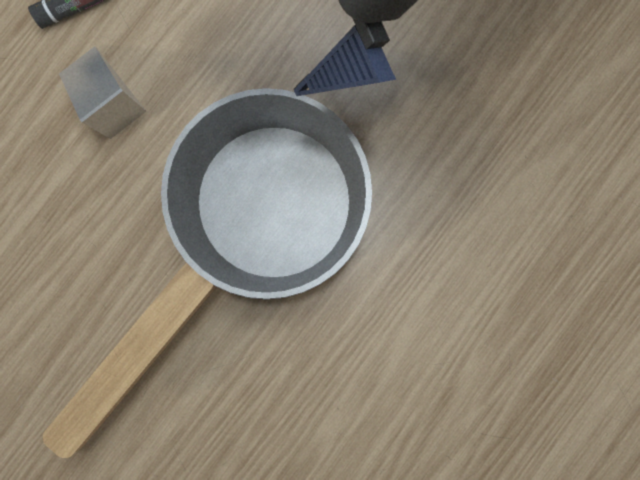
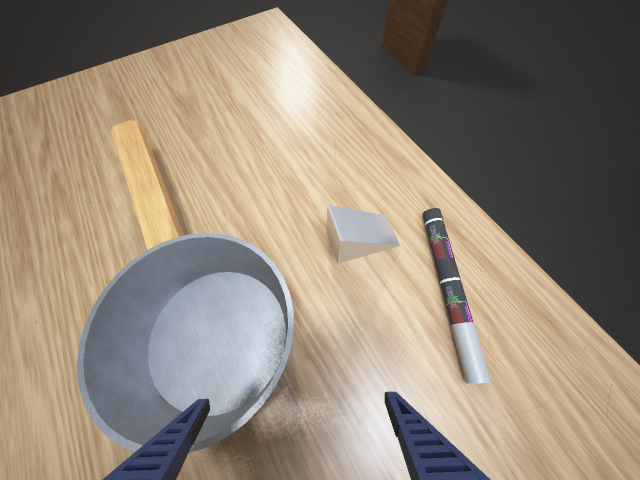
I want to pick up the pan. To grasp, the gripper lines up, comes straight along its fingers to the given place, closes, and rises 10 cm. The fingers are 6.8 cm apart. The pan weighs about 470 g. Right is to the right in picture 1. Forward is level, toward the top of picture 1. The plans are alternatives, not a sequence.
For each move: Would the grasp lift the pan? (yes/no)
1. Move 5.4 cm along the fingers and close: no
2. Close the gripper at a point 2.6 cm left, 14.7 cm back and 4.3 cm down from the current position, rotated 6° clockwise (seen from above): no
